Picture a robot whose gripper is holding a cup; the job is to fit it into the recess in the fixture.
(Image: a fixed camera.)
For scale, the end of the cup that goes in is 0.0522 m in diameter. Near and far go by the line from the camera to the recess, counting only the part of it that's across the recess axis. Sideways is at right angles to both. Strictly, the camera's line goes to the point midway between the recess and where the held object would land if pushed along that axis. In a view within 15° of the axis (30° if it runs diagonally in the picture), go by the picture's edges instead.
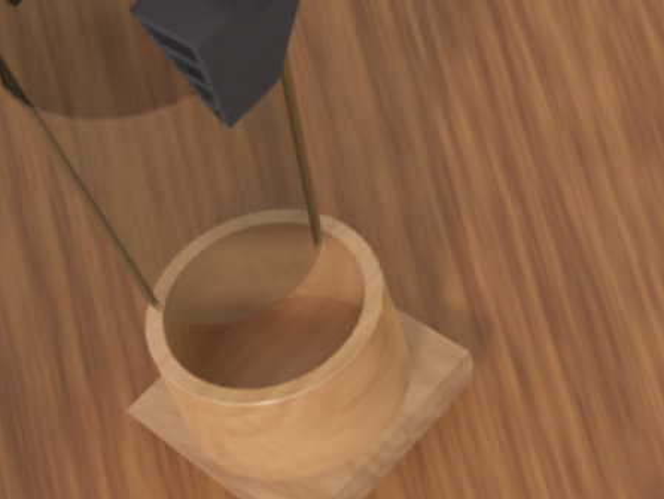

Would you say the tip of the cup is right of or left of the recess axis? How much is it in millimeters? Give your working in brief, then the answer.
Leading end at [227, 249], recess at [263, 304]
Gap along the axis ≈ 23.7 mm
Pushed straight in, it lands at [250, 302]
Its miss has a component of 11.3 px left
Scale that way ≈ 3.6 px/mm
Offset = 11.3 / 3.6 = 3.1 mm
Answer: 3.1 mm left
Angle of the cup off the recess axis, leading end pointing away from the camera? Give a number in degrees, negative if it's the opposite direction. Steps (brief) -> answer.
If it were straight, the cup would be seen about 42° from end-on
It's seen about 45° from end-on
Its back end leans 45 - 42 = 3° away from the camera, so its leading end points towards the camera
Answer: -3
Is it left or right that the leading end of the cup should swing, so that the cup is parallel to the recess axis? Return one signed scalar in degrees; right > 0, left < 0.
1
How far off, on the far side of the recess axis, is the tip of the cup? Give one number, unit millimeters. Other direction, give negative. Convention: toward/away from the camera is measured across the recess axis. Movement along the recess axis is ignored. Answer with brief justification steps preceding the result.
Leading end at [227, 249], recess at [263, 304]
Gap along the axis ≈ 23.7 mm
Pushed straight in, it lands at [250, 302]
Its miss has a component of 5.9 px away from the camera
Scale that way ≈ 2.75 px/mm
Offset = 5.9 / 2.75 = 2.1 mm
Answer: 2.1
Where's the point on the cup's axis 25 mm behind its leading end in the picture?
[202, 186]
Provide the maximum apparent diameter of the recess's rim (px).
208
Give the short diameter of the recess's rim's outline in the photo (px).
159
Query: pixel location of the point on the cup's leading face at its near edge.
[255, 315]
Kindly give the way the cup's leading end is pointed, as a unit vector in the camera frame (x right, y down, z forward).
[0.15, 0.56, 0.81]
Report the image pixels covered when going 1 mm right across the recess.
3.6
